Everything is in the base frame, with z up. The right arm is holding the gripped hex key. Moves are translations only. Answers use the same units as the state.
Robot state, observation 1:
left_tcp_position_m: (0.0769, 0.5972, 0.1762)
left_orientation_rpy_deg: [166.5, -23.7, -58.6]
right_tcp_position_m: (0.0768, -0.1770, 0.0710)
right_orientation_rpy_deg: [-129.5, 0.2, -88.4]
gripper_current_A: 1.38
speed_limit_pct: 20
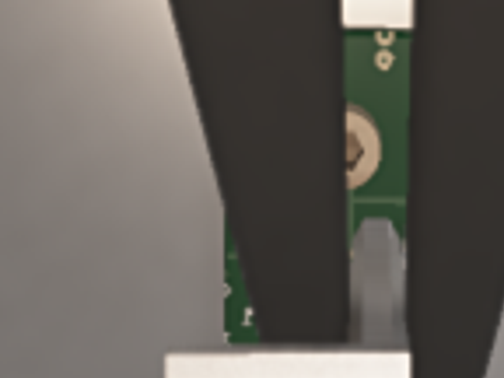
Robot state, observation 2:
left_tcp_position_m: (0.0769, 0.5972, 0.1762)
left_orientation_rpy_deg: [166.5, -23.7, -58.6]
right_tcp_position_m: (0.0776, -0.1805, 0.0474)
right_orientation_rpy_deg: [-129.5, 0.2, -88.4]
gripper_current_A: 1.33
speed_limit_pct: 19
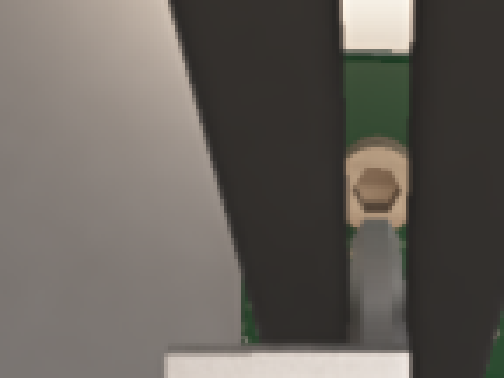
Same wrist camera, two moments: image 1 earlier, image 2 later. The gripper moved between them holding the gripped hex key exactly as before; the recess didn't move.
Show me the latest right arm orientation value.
[-129.5, 0.2, -88.4]

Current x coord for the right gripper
0.0776
